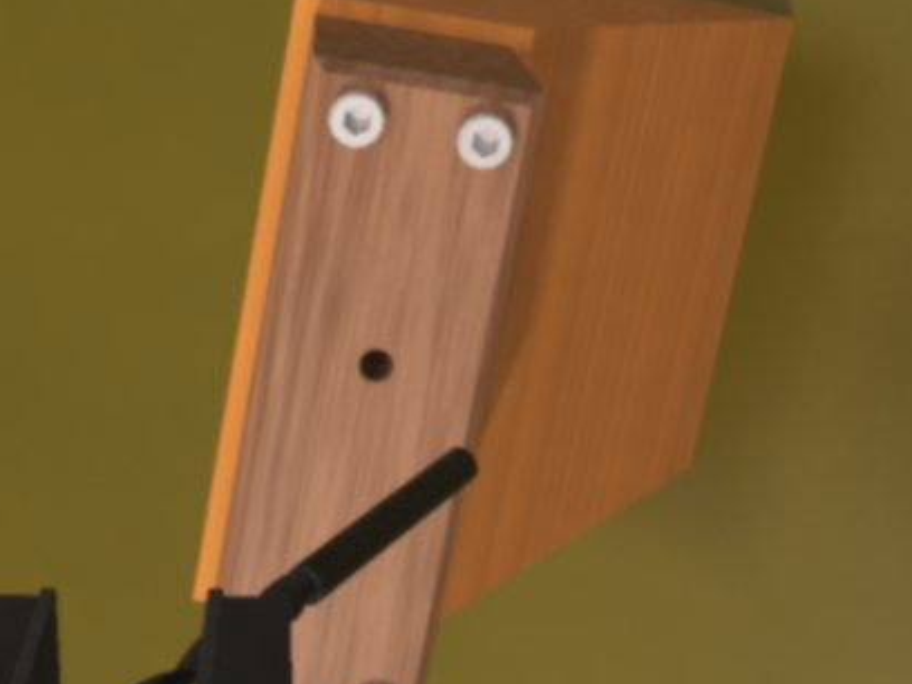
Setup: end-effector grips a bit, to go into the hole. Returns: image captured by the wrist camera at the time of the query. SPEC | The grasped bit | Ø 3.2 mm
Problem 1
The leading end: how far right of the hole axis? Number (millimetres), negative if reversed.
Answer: 7
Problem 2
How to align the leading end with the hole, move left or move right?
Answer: Left
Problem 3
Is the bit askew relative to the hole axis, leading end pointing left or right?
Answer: Right
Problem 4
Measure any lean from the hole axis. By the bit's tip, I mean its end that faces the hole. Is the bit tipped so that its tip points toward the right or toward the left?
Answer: Its tip points toward the right.
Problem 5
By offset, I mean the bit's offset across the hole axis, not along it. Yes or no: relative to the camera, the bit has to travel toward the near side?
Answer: No
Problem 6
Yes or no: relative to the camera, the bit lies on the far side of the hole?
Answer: No
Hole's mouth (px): (376, 365)
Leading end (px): (463, 463)
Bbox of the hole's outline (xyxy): [359, 349, 393, 381]
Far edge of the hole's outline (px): (378, 381)
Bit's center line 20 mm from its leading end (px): (332, 563)
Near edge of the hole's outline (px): (374, 350)
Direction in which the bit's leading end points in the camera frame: [0.58, -0.20, 0.79]
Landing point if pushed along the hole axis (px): (436, 334)
